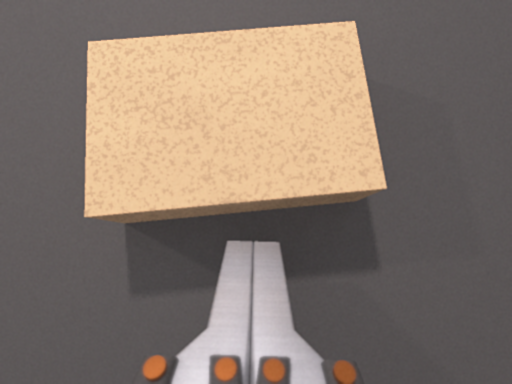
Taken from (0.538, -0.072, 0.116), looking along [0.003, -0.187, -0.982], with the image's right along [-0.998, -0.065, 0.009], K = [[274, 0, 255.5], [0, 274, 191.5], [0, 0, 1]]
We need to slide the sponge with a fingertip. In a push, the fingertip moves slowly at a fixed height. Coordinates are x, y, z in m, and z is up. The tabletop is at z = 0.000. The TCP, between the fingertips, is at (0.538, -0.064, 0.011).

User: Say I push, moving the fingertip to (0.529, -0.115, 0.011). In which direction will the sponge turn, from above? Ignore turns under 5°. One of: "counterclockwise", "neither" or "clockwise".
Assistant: counterclockwise
